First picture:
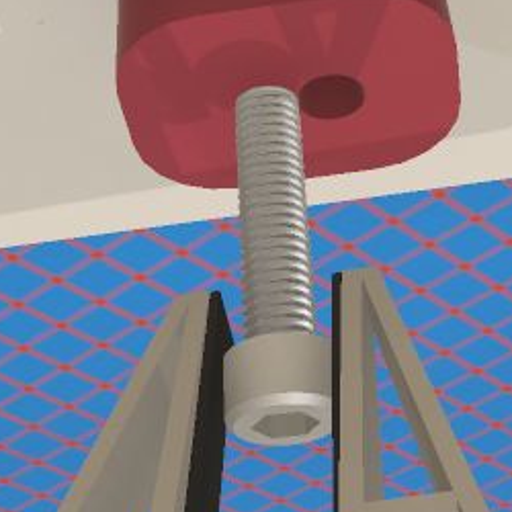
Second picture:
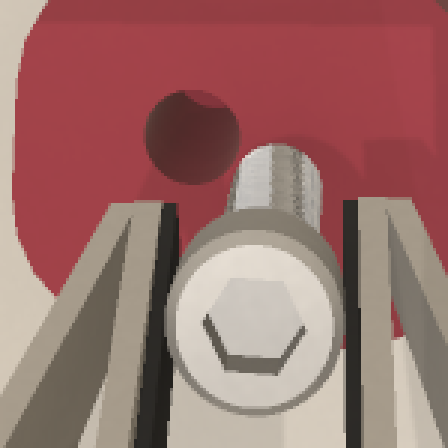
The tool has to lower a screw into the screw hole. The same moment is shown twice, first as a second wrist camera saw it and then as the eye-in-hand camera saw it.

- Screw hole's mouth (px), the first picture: (331, 97)
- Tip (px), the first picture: (266, 102)
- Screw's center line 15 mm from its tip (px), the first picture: (275, 257)
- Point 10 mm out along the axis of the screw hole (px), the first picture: (342, 188)
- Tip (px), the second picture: (276, 188)
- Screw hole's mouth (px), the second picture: (192, 137)
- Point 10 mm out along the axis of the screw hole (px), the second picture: (174, 190)
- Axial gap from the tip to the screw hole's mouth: 1.5 mm
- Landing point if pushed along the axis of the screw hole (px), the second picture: (278, 180)
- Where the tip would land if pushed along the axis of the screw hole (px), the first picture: (265, 88)
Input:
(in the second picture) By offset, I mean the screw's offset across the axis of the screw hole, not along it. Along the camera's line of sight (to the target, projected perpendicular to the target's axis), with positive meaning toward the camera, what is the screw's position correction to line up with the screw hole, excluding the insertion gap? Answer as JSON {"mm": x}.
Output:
{"mm": 1.2}
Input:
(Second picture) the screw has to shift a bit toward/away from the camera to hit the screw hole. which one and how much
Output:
toward, 1.2 mm
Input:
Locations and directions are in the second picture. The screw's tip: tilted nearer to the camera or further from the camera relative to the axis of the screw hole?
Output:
Further
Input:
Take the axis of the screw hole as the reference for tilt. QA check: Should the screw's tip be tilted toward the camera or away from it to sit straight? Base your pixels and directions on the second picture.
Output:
The tip should be tilted 6° toward the camera.
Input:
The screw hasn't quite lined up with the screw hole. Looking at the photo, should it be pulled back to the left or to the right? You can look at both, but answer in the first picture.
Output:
It should be pulled back to the right.
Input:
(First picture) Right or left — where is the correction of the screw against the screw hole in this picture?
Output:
Right
